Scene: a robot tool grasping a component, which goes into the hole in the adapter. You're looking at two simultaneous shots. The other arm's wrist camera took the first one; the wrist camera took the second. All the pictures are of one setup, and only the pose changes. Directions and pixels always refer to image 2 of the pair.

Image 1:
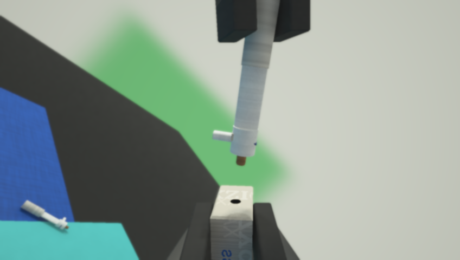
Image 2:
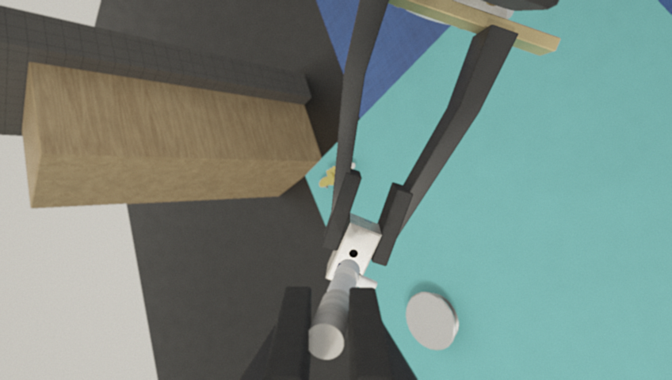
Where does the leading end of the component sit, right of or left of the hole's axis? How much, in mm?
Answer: Left, 1.7 mm
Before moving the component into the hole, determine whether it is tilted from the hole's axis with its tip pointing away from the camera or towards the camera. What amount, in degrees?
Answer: Away, 5.2 degrees
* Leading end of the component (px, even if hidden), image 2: (349, 266)
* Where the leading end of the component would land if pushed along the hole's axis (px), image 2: (349, 251)

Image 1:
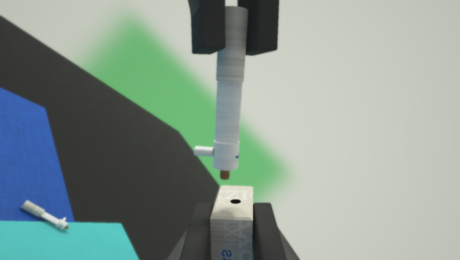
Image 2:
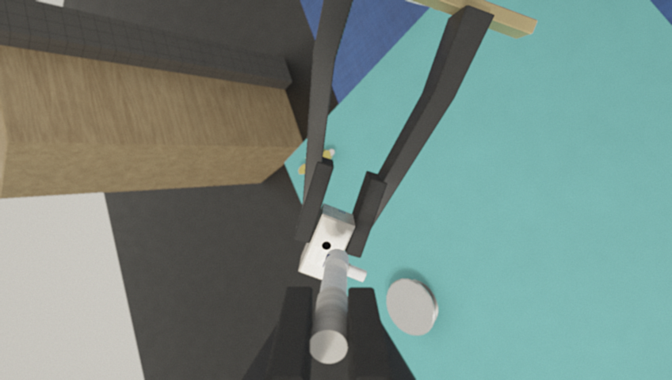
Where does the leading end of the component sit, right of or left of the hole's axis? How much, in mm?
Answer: Right, 4.9 mm
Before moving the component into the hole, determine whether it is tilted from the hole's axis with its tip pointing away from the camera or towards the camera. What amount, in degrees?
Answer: Away, 1.3 degrees
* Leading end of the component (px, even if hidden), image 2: (337, 254)
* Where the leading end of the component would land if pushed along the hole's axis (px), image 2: (337, 244)

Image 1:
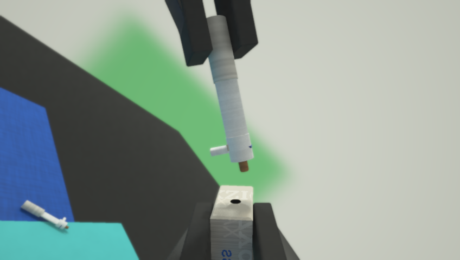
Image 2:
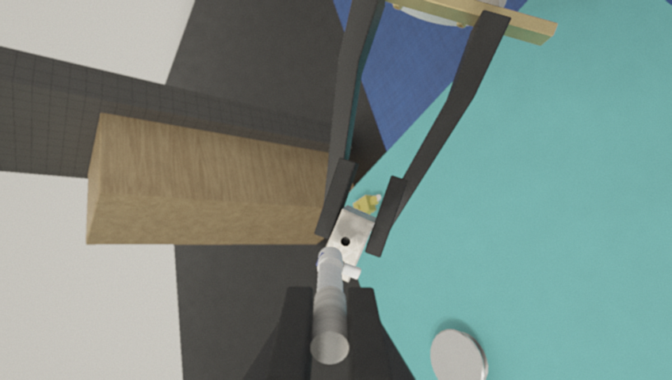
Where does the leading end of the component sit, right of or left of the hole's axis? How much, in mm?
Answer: Left, 4.9 mm
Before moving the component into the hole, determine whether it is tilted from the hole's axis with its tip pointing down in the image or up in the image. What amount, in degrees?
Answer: Up, 10.4 degrees
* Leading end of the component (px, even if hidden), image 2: (330, 252)
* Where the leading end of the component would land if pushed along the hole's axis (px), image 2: (335, 246)

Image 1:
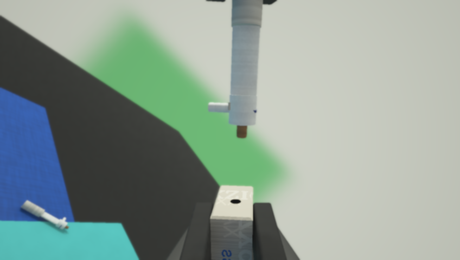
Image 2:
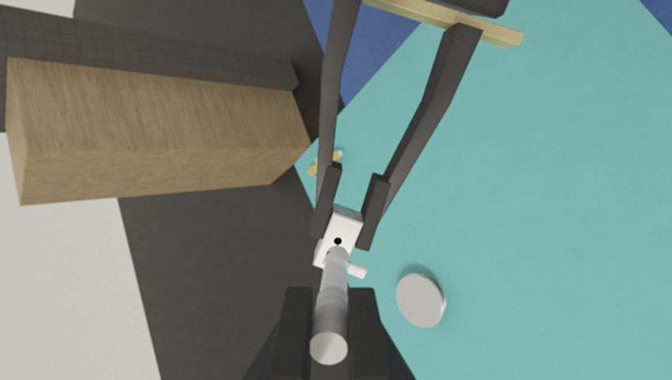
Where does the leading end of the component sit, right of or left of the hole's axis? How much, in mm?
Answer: Left, 0.1 mm
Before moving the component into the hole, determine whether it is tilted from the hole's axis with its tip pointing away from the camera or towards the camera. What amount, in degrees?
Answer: Towards, 0.5 degrees
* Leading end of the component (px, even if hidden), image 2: (337, 251)
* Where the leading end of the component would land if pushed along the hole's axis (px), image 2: (337, 227)

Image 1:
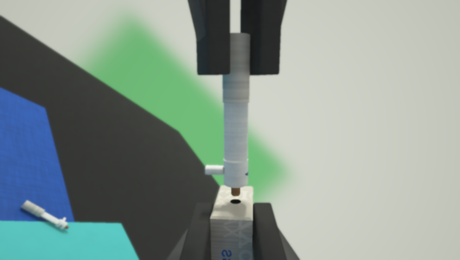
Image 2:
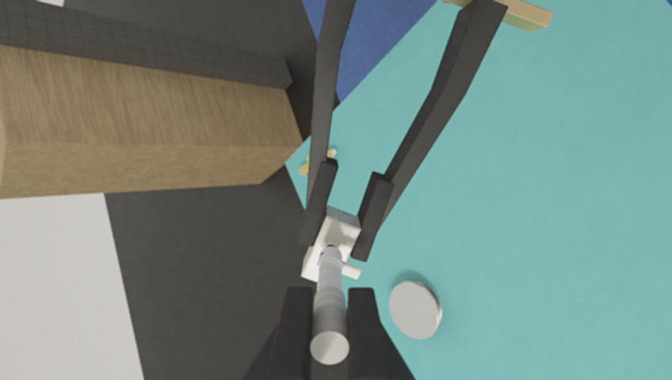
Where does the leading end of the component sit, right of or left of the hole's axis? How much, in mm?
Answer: 0.0 mm
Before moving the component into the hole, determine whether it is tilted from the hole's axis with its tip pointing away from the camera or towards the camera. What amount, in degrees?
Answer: 0.0 degrees
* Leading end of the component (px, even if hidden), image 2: (330, 252)
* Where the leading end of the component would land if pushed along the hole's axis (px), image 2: (330, 249)
